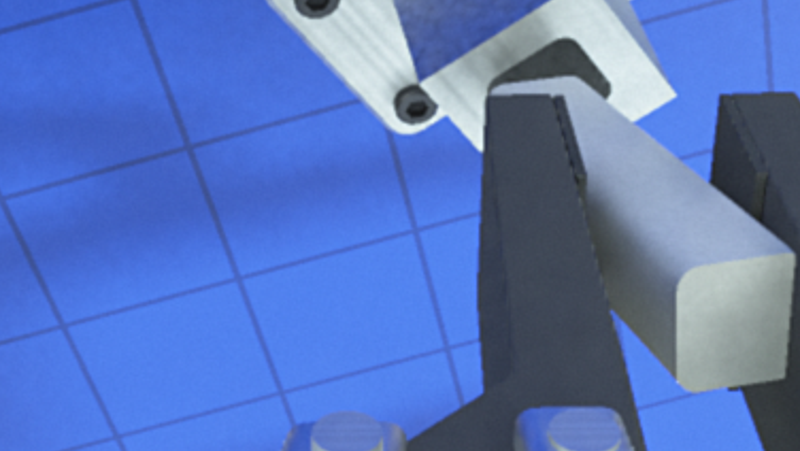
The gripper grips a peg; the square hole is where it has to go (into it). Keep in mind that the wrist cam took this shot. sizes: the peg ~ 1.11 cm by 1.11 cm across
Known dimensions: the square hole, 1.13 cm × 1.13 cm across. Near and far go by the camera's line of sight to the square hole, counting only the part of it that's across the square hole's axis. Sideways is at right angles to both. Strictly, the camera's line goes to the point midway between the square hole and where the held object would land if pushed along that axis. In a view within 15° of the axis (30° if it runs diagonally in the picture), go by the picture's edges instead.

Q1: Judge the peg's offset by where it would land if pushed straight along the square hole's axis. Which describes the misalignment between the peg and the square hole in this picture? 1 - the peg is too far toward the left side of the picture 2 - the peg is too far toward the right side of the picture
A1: 1

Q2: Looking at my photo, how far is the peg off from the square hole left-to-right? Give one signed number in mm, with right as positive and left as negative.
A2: -2.9 mm

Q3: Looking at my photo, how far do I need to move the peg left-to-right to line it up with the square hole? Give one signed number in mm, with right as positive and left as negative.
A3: +2.9 mm

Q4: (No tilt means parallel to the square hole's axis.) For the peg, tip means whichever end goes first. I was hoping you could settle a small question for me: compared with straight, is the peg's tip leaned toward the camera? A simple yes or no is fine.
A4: No

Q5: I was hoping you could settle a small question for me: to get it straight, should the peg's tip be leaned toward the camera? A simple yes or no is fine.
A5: Yes

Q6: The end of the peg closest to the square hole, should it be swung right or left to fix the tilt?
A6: It should be swung right.

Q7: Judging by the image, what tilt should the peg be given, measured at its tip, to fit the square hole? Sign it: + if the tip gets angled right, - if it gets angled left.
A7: 11°

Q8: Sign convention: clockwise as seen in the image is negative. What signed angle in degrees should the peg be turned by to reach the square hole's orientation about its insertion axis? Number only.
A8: 36

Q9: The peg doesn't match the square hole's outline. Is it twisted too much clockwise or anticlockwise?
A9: clockwise
